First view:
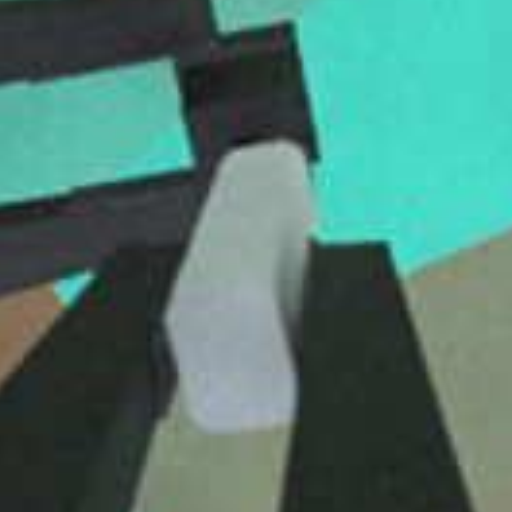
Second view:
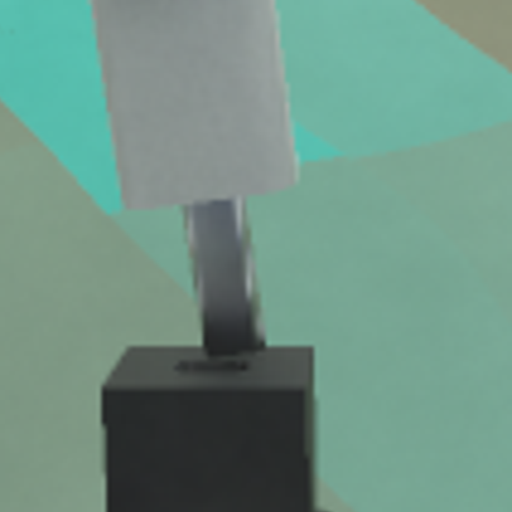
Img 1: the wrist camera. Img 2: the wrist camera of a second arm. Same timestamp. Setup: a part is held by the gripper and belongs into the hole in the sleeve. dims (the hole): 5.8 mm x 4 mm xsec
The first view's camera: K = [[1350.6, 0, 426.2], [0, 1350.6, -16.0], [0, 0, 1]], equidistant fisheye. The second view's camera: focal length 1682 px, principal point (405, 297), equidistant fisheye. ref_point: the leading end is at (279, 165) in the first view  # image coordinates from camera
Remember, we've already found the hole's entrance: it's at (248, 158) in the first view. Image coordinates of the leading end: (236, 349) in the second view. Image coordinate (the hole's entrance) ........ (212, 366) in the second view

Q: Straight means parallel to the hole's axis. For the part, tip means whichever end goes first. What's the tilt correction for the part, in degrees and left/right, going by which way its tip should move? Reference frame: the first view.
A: 6° left
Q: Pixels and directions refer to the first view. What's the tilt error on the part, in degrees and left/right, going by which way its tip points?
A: 6° right
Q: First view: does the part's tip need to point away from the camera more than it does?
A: no
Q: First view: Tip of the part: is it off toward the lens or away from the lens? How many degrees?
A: Away from the lens, 6°
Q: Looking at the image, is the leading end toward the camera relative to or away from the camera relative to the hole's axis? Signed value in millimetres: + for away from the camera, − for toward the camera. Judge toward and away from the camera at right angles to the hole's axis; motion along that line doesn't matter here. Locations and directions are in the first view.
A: 1.0
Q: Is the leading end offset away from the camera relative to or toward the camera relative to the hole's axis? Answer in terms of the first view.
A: Away
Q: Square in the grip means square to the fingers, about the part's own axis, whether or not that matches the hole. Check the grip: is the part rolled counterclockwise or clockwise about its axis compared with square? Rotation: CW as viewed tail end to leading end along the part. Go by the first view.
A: Counterclockwise
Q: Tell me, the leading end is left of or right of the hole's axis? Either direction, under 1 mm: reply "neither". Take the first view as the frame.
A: Right
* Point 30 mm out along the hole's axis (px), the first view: (251, 270)
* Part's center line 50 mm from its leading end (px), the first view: (239, 334)
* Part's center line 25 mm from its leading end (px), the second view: (190, 47)
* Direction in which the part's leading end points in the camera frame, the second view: [0.12, 0.95, 0.28]
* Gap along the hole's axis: 0.5 mm
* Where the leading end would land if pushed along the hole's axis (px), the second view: (236, 355)
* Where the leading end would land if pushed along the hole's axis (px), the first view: (279, 164)
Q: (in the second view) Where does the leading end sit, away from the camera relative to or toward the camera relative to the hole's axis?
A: Away
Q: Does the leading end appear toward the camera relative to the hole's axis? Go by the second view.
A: No
